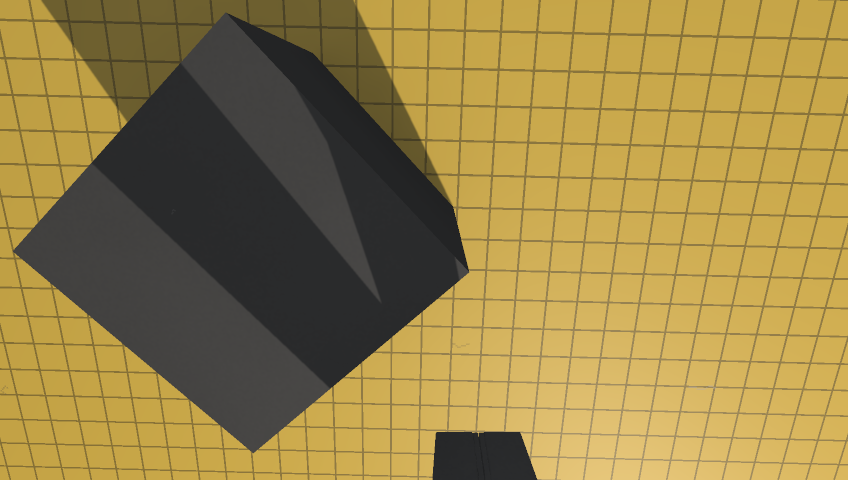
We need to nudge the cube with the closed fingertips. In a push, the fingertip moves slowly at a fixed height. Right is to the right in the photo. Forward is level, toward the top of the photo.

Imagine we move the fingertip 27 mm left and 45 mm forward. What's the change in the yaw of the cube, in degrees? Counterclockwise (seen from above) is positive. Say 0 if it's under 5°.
17

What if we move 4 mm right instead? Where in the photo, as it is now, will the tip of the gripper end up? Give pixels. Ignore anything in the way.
[496, 464]

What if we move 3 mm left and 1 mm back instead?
[462, 466]

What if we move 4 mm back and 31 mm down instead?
[465, 395]

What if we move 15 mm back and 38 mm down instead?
[463, 412]

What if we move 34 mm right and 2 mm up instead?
[639, 472]
